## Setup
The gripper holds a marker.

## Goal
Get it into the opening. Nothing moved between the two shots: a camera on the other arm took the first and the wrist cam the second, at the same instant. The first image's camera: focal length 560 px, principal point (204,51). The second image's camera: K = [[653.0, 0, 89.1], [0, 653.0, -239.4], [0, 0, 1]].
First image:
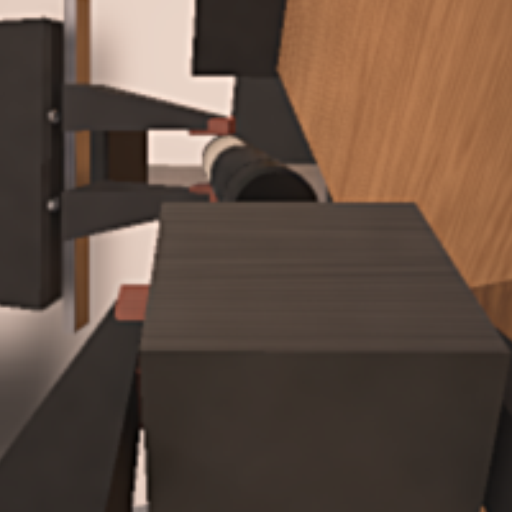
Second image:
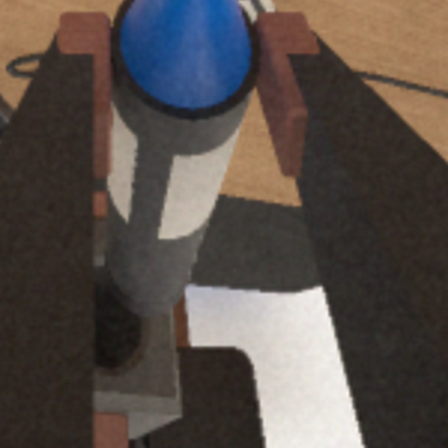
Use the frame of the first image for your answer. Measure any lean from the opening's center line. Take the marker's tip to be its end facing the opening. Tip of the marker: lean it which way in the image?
Left
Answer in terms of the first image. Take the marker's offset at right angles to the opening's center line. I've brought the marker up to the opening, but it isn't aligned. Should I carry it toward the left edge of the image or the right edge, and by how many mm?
The left edge, 3.5 mm
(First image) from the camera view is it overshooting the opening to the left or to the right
to the right
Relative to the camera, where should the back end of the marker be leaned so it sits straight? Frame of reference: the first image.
Toward the camera
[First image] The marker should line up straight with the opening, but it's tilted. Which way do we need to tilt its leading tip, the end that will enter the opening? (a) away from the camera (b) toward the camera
a
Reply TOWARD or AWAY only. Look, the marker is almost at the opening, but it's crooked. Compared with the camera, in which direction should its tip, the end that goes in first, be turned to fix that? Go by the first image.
AWAY
